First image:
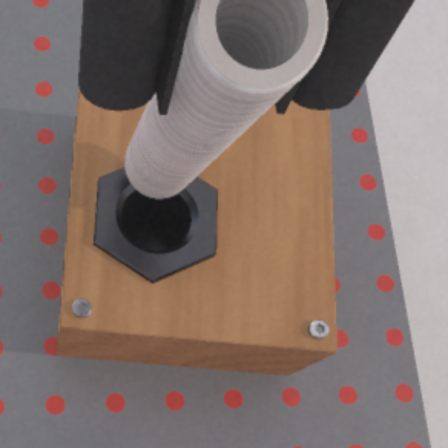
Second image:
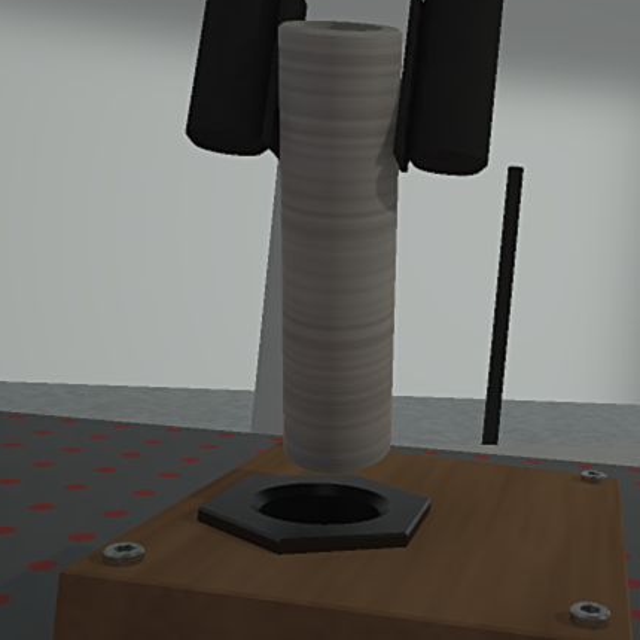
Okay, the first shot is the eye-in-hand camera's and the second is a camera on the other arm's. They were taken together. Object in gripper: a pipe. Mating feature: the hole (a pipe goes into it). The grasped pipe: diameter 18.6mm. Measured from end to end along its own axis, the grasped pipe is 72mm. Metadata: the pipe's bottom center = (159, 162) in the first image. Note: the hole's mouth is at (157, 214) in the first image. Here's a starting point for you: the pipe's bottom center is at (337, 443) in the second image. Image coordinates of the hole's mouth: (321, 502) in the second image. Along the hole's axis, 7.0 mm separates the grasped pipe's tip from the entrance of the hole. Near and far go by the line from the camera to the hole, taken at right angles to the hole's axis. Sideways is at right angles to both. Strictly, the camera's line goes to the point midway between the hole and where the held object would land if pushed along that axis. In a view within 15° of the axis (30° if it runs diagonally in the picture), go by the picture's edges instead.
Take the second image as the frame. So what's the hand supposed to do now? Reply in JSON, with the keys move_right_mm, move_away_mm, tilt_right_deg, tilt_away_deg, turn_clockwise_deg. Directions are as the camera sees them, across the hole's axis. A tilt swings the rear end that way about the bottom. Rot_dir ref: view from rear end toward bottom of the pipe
{"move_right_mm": -1.8, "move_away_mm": -11.1, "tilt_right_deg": 5, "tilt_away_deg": 18, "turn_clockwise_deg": 0}
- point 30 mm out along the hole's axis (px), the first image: (185, 148)
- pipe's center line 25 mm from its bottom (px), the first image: (181, 132)
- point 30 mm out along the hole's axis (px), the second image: (339, 319)
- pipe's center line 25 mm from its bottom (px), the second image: (339, 312)
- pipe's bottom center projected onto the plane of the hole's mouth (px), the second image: (334, 483)
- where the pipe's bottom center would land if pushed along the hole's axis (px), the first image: (154, 177)
